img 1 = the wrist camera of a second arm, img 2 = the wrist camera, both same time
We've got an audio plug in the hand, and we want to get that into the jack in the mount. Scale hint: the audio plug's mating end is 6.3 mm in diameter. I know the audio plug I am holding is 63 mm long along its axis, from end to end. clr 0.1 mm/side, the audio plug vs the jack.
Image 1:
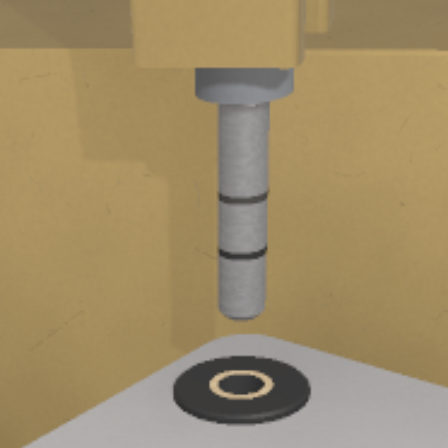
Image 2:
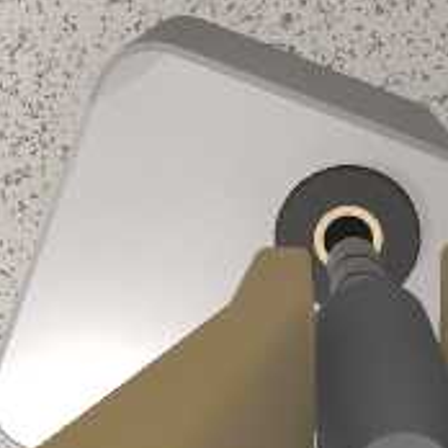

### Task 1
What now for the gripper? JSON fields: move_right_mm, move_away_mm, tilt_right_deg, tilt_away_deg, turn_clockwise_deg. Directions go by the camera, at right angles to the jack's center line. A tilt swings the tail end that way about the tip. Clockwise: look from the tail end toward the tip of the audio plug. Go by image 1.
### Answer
{"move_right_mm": 0.0, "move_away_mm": 0.0, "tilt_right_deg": 0, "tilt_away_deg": 0, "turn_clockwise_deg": 0}
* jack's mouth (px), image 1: [241, 384]
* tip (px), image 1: [241, 314]
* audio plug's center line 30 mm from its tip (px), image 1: [244, 91]
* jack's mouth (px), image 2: [348, 239]
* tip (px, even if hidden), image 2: [353, 260]
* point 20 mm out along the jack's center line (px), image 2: [357, 281]
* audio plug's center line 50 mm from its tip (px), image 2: [387, 414]
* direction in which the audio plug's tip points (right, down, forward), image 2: [0.09, -0.17, 0.98]
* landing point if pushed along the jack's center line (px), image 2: [348, 239]
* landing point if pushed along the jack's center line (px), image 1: [241, 384]
